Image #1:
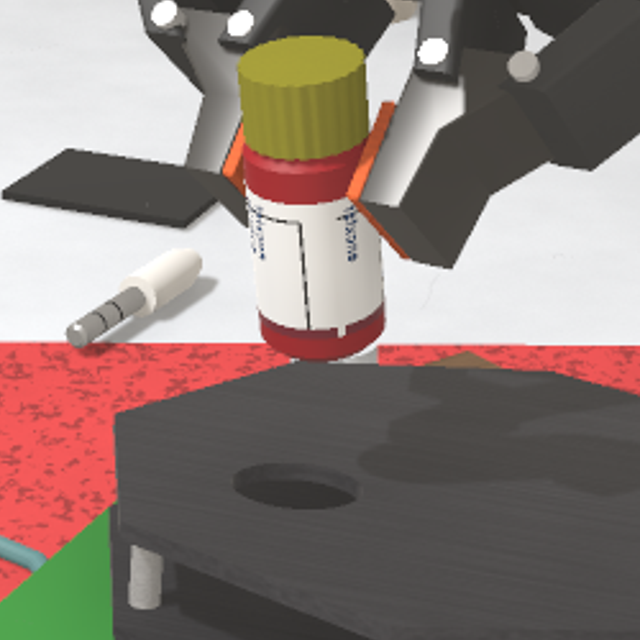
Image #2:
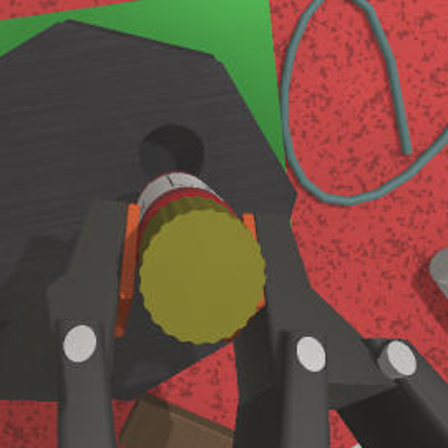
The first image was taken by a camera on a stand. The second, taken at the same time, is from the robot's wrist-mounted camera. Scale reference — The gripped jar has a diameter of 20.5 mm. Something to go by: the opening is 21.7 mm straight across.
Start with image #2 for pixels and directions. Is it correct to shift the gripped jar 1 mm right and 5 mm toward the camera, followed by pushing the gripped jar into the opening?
Not yet. Swing the gripped jar's tail end 4° left and 17° away from the camera, pivoting on its leading end. Then make that move, and push it straight in.
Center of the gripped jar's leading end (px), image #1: (324, 335)
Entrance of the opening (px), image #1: (296, 485)
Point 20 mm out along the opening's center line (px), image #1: (305, 368)
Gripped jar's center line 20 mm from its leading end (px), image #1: (314, 227)
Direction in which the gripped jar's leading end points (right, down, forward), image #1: [0.08, 0.87, 0.48]
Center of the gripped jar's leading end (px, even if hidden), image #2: (174, 209)
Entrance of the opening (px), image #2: (171, 156)
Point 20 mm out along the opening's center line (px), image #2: (175, 184)
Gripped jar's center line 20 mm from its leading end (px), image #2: (182, 228)
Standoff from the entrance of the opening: 25 mm
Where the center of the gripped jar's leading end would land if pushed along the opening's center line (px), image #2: (169, 171)
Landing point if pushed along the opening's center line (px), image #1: (312, 477)

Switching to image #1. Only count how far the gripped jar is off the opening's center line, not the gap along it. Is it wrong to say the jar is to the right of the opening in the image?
No

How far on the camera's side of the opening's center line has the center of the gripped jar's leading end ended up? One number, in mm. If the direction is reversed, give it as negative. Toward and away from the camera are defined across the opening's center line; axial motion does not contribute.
-4

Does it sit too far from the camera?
Yes.
